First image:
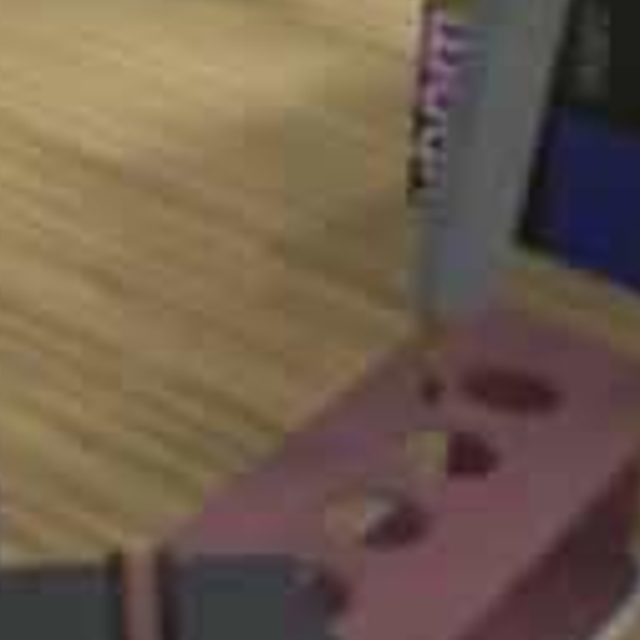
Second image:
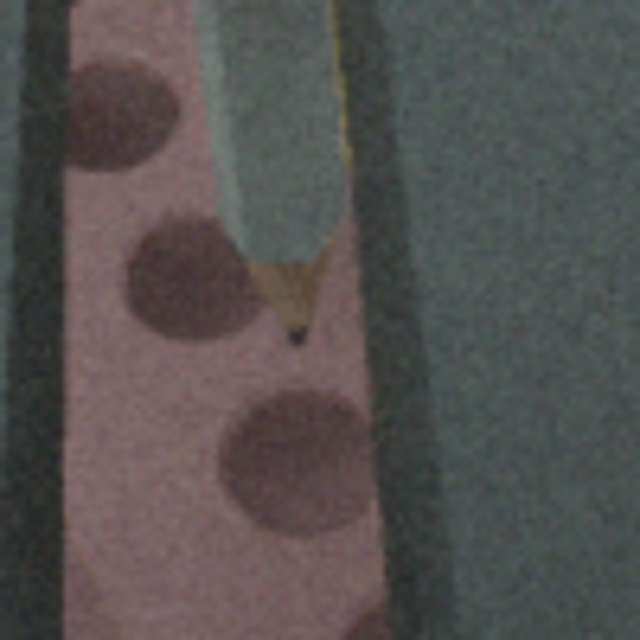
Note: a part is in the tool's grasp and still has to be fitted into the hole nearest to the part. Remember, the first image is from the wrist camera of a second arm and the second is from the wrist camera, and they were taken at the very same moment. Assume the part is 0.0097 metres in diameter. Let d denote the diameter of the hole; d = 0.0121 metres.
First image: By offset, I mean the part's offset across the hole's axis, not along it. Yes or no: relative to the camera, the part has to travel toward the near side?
No
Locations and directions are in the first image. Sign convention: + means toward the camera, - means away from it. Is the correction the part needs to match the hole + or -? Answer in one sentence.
The correction is -.
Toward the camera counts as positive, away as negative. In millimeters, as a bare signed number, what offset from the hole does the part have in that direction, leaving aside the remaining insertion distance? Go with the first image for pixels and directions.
2.9
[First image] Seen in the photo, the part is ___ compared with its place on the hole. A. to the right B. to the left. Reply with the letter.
B
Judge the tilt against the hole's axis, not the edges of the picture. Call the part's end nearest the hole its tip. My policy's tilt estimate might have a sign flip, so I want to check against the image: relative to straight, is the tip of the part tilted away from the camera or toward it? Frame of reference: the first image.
The tip is tilted away from the camera.
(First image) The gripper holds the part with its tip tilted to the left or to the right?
The tip is tilted to the left.
